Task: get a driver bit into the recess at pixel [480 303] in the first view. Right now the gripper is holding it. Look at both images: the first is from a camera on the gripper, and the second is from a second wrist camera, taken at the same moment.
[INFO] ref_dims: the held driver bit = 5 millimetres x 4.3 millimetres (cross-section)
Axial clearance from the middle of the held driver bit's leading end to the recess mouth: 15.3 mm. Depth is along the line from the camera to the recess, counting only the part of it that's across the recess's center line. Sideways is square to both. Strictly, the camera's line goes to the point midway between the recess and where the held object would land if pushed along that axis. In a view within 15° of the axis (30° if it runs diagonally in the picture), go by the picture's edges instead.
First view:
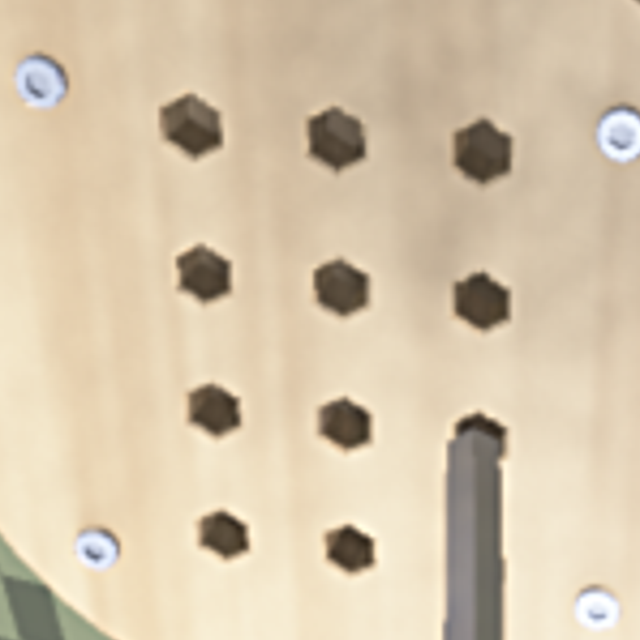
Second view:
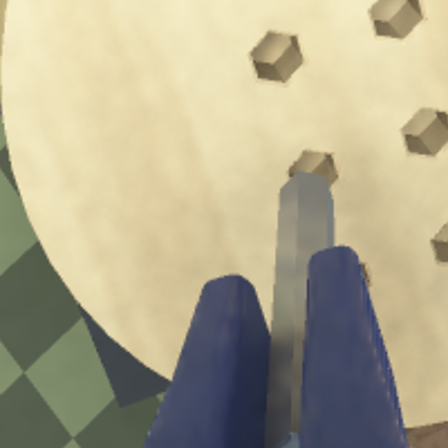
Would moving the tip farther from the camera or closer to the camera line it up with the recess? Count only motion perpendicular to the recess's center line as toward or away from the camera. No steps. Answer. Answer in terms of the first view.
Closer
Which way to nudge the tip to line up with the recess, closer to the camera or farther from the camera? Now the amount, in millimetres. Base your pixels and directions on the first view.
Closer, 4.5 mm
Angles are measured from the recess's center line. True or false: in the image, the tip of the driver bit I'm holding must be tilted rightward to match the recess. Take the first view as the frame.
True
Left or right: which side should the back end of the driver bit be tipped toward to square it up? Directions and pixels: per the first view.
Left
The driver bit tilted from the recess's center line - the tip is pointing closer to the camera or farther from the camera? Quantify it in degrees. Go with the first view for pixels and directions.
Closer, 1°
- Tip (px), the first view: (473, 452)
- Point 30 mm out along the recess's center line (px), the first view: (395, 469)
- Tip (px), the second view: (306, 194)
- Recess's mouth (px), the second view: (314, 175)
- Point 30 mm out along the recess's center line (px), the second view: (395, 314)
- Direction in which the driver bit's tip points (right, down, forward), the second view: [0.08, -0.44, 0.90]
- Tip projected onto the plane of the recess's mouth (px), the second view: (271, 132)
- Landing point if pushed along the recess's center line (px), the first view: (510, 371)
